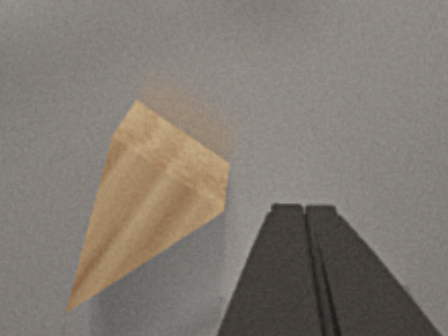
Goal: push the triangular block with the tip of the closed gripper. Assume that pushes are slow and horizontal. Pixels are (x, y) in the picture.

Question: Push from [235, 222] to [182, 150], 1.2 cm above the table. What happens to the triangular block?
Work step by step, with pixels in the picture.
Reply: In the picture, it goes mostly up.
The center of mass is at [144, 195]. Projected to the push's height, it's at [148, 184].
The push's line passes right of the center of mass.
Pushing up, right of the center of mass, turns it counterclockwise.
Answer: It slides, and turns counterclockwise by about 50° (seen from above).
